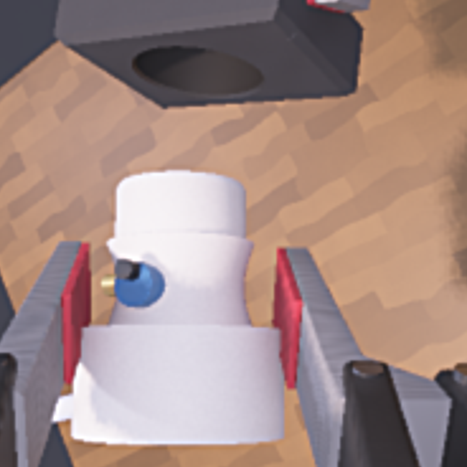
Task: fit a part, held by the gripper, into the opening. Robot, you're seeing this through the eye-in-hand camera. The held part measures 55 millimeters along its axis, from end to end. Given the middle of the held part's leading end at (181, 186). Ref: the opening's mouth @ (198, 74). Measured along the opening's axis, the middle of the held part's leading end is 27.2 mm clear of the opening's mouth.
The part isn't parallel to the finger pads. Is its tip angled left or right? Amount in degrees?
1 degree left
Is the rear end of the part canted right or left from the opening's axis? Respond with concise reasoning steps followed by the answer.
Tip at (181, 186)
50 mm back along its center line: (179, 413)
If it were straight, that would be at (151, 411)
The difference has a component of 28.3 px right
At about 4.63 px/mm, that's 28.3 / 4.63 = 6.1 mm
Its rear end leans asin(6.1 / 50) = 7° that way, so its tip points left
So: right
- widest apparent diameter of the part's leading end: 123 px
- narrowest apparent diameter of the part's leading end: 28 px
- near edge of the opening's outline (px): (201, 49)
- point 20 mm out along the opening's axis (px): (187, 158)
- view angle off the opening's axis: 69 degrees
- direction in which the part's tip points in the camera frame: [0.01, -0.99, 0.11]
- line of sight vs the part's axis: 77 degrees
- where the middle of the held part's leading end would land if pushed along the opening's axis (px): (197, 70)
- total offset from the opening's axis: 2.5 mm
